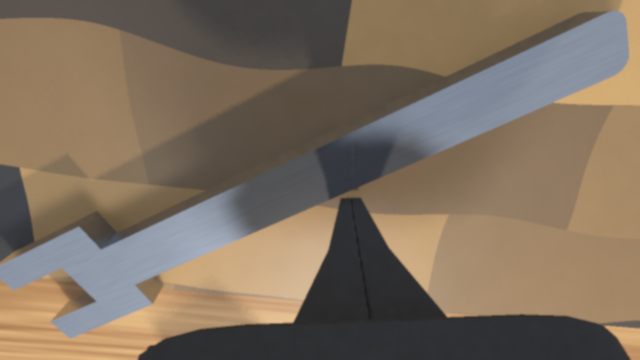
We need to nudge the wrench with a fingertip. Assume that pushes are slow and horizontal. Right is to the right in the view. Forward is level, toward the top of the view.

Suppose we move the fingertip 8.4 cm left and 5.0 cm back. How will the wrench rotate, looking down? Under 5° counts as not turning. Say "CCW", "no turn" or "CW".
no turn
